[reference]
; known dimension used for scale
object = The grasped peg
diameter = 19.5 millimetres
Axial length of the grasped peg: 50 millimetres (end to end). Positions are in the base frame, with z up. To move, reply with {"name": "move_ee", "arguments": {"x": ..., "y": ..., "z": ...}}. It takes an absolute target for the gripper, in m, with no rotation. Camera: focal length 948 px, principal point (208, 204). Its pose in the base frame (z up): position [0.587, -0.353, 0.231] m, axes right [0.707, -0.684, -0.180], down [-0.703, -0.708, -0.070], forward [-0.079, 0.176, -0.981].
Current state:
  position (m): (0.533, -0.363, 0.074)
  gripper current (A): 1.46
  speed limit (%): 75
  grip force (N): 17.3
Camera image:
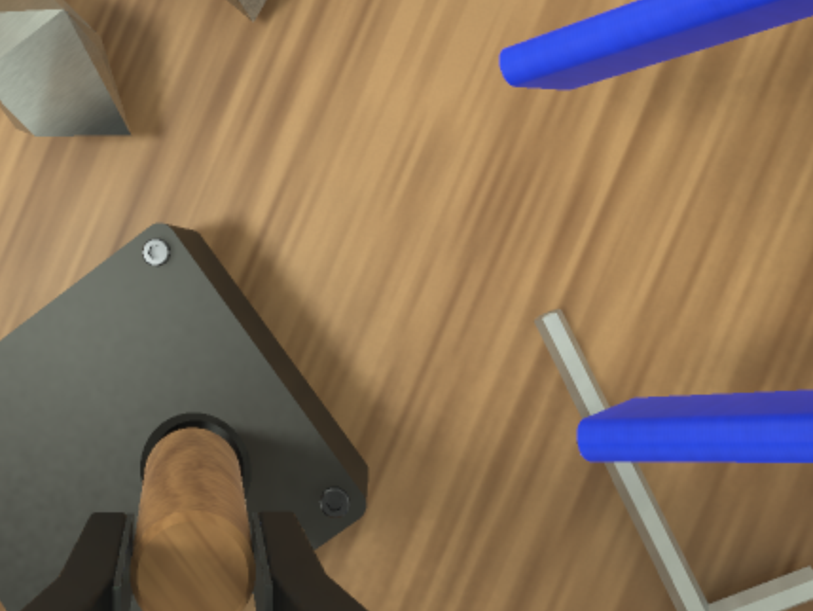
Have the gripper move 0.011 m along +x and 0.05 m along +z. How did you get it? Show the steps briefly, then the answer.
Now at (0.533, -0.363, 0.074)
Move by (0.011, 0.000, 0.050)
x: 0.533 + 0.011 = 0.544
y: -0.363 + 0.000 = -0.363
z: 0.074 + 0.050 = 0.124
Answer: {"name": "move_ee", "arguments": {"x": 0.544, "y": -0.363, "z": 0.124}}
